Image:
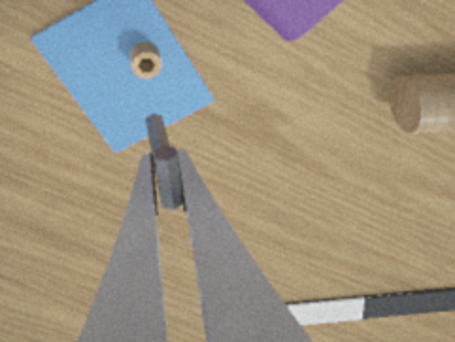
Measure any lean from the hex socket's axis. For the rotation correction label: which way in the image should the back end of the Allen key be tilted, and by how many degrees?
Left, 3°

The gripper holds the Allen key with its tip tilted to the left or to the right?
The tip is tilted to the left.

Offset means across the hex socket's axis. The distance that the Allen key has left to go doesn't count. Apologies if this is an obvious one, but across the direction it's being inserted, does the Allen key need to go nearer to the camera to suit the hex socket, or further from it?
nearer

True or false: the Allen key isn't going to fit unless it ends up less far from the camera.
True

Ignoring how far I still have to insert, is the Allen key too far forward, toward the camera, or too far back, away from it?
It's too far back.

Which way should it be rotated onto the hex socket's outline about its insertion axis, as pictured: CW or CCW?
CCW

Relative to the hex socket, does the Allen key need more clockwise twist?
No.

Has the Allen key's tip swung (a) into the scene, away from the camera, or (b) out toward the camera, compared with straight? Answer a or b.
a

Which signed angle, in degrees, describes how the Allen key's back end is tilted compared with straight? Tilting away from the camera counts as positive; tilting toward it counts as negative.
-3°

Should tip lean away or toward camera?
toward
